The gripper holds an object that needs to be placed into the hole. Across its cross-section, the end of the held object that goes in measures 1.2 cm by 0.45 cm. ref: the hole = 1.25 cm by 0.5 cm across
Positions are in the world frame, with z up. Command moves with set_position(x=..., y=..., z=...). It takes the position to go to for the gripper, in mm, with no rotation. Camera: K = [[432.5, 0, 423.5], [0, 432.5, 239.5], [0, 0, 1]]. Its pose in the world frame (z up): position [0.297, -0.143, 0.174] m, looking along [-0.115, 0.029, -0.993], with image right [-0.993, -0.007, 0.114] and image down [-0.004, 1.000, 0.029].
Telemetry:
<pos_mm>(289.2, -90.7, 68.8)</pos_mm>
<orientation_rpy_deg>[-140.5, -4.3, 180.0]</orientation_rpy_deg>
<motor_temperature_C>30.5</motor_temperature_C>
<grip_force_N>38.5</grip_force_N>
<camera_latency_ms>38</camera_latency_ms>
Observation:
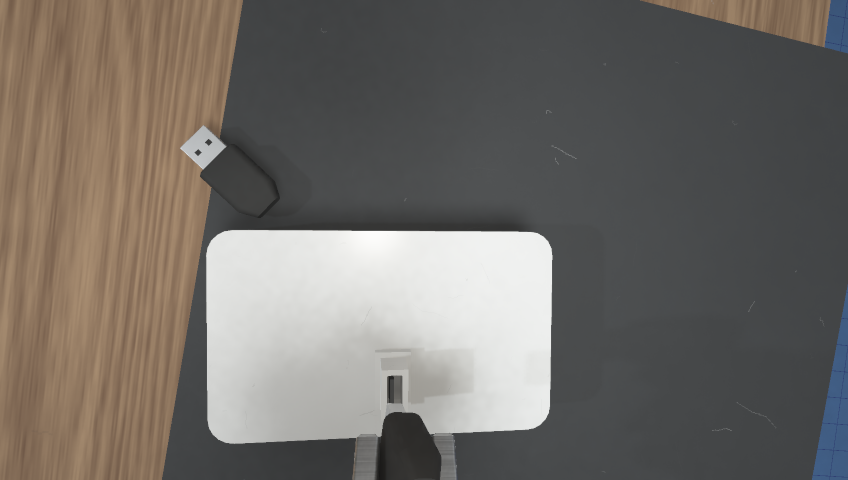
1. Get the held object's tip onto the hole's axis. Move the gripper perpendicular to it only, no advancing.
set_position(x=287.6, y=-92.4, z=68.8)

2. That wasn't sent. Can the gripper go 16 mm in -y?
set_position(x=289.2, y=-106.7, z=68.8)
